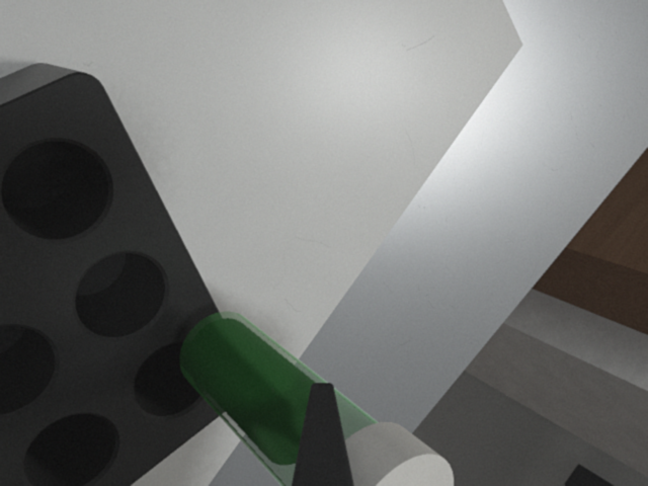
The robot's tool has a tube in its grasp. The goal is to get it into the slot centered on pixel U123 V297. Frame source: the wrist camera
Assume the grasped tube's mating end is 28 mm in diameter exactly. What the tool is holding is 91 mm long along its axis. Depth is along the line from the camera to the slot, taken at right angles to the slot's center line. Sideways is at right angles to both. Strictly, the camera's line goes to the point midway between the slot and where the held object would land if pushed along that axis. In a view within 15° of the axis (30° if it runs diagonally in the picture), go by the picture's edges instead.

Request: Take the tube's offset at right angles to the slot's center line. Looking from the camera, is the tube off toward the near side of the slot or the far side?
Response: Far side
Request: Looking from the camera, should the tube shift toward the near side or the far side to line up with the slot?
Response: Near side
